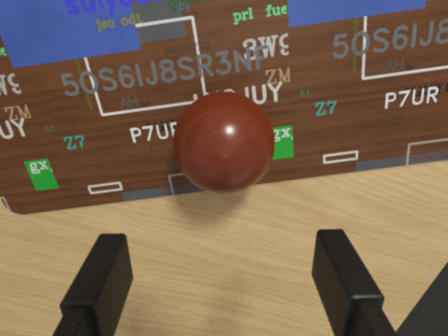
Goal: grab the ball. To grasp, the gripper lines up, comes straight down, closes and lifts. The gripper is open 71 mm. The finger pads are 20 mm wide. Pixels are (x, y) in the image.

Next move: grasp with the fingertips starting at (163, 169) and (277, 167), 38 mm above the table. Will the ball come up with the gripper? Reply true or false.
true
